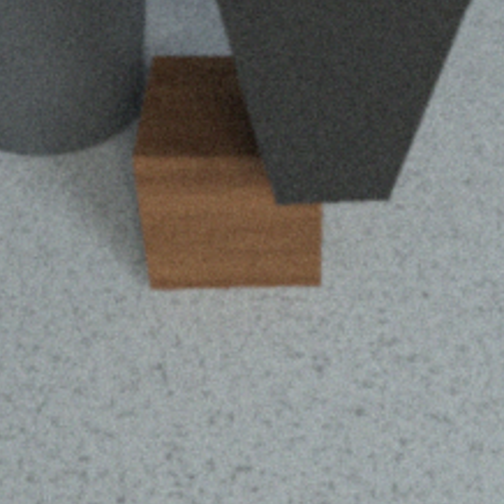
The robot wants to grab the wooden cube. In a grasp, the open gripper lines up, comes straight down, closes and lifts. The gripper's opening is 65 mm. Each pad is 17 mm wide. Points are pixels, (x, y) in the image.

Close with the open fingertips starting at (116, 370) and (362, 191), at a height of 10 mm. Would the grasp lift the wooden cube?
No
